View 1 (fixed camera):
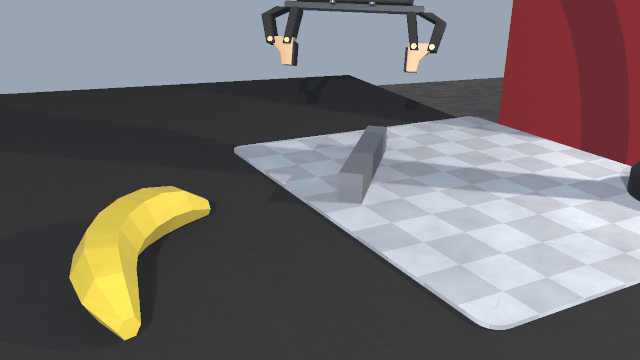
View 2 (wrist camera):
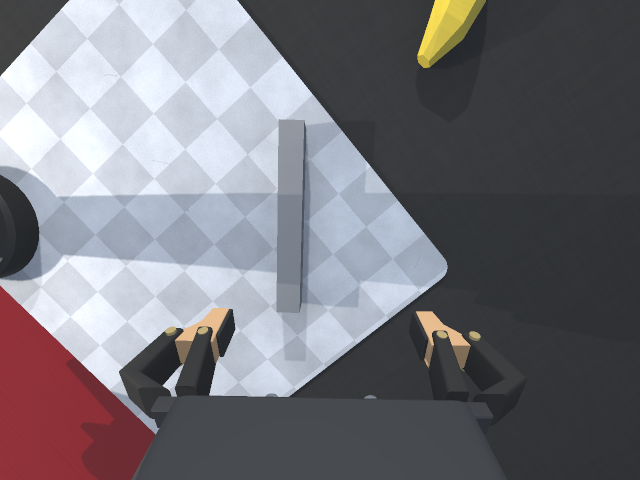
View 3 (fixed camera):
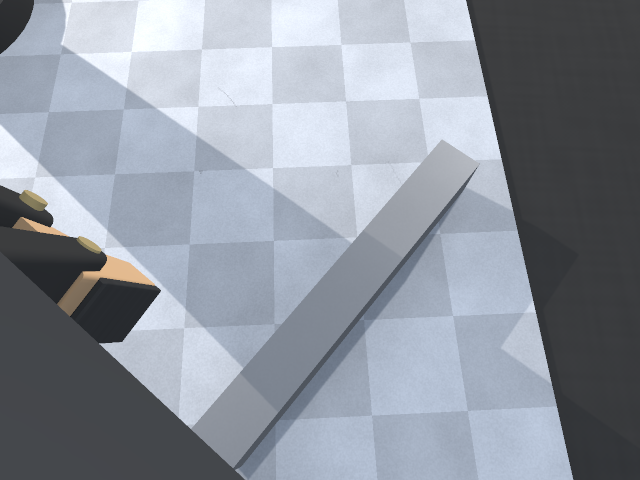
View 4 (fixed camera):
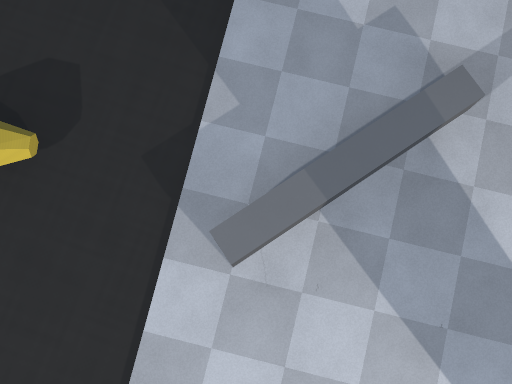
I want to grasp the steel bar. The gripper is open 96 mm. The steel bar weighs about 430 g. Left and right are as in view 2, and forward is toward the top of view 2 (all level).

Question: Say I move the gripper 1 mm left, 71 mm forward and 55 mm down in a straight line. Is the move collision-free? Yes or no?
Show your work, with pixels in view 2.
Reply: Path of the gripper's tip: (322, 320) to (320, 192)
Height above the table: 78 mm to 23 mm
Nothing is in the way.
Answer: Yes
